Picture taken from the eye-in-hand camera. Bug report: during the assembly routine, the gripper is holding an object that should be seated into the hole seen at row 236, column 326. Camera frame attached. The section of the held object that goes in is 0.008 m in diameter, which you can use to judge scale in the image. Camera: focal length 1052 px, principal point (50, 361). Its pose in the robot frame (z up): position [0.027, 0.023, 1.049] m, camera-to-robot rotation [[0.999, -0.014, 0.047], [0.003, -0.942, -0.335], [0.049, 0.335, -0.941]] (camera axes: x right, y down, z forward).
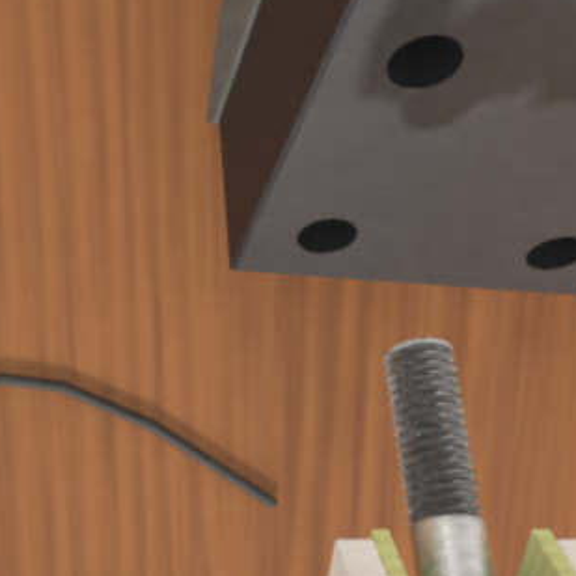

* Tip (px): (418, 351)
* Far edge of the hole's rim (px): (330, 252)
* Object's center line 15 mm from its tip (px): (438, 474)
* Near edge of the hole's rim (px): (323, 219)
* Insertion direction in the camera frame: [0.02, -0.88, 0.48]
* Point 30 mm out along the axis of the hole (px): (351, 424)
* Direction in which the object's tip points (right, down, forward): [0.00, -0.91, 0.42]
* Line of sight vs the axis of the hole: 55.5 deg
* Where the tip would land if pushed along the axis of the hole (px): (385, 157)

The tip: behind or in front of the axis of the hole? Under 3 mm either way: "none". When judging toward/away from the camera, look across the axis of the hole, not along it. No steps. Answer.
In front

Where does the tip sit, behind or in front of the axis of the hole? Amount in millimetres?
In front, 16 mm

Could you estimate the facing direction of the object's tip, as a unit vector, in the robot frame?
[0.03, 0.71, -0.70]

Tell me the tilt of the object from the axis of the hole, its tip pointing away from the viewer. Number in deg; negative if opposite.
-3.8

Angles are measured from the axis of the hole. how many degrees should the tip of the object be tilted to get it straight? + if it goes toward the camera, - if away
-3.8°

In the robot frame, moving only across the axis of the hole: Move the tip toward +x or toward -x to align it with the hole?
-x

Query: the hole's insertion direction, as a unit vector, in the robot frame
[0.06, 0.67, -0.74]

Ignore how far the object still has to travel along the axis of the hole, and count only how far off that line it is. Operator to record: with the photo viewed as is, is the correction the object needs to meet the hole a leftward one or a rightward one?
Leftward
